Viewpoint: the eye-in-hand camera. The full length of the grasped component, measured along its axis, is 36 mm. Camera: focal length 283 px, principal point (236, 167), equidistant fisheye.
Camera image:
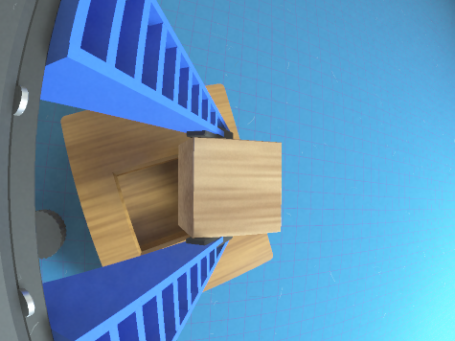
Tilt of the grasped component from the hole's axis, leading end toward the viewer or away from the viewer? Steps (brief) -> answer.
Leading end at (215, 185)
30 mm back along its center line: (235, 187)
If it were straight, that would be at (239, 183)
The difference has a component of 3.8 px toward the viewer
At about 1.84 px/mm, that's 3.8 / 1.84 = 2.1 mm
Its tail end leans asin(2.1 / 30) = 4° that way, so its leading end points away from the viewer
Answer: away

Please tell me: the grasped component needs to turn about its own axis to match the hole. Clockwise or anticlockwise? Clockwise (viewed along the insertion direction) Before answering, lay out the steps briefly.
Across its leading end, its midline runs from (215, 223) to (216, 146)
Matched to the hole, that would run from (226, 221) to (205, 147)
So it's rolled about 17° clockwise
Answer: anticlockwise

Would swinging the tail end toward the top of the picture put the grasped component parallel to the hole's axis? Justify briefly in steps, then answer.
Leading end at (215, 185)
30 mm back along its center line: (235, 187)
If it were straight, that would be at (239, 183)
The difference has a component of 4.2 px toward the bottom of the picture
At about 2.06 px/mm, that's 4.2 / 2.06 = 2.0 mm
Its tail end leans asin(2.0 / 30) = 4° that way, so its leading end points toward the top of the picture
Answer: yes

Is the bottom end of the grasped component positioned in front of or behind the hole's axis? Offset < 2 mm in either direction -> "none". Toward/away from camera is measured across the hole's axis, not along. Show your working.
Leading end at (215, 185), hole at (166, 202)
Gap along the axis ≈ 7.8 mm
Pushed straight in, it lands at (211, 185)
Its miss has a component of 45.5 px away from the viewer
Scale that way ≈ 1.62 px/mm
Offset = 45.5 / 1.62 = 28.1 mm
Answer: behind
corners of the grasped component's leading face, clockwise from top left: (178, 145), (251, 148), (250, 221), (178, 224)
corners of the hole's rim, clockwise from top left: (116, 174), (190, 153), (212, 226), (141, 252)
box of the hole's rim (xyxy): [116, 153, 212, 252]
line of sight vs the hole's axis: 12 degrees
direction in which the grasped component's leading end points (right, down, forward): [-0.38, 0.03, 0.92]
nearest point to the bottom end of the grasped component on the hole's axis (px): (169, 202)
